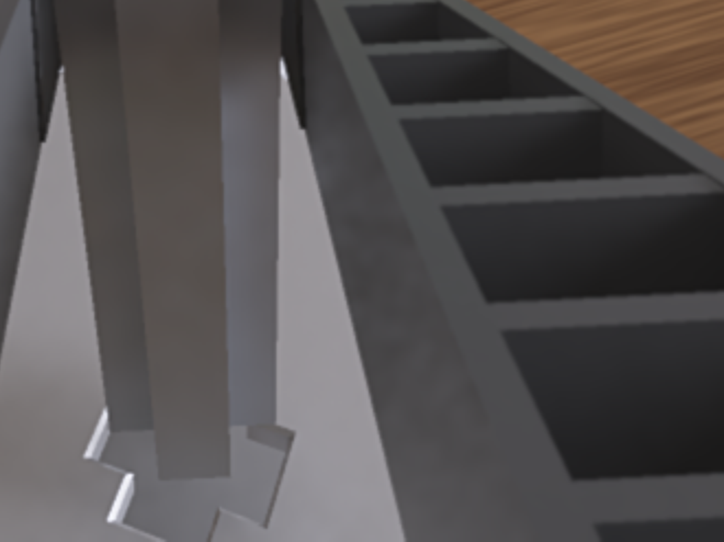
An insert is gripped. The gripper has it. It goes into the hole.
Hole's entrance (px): (190, 444)
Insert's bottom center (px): (191, 395)
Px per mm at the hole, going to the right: 6.7

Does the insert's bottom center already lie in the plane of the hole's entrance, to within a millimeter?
No
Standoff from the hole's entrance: 11 mm
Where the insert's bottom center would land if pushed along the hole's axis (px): (192, 437)
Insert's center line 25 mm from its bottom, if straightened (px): (188, 289)
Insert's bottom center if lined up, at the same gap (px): (189, 403)

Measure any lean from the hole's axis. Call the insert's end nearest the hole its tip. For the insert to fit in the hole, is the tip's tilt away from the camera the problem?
Yes

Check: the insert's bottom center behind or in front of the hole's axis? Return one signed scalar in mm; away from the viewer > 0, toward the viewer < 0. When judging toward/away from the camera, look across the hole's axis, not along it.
1

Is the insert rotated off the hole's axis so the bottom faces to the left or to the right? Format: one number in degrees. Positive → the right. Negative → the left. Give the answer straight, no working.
1

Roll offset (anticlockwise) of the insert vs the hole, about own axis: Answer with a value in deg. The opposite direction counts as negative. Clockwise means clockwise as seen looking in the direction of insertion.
23

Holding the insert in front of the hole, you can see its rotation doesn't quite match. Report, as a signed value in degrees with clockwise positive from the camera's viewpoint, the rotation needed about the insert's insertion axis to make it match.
+23 degrees
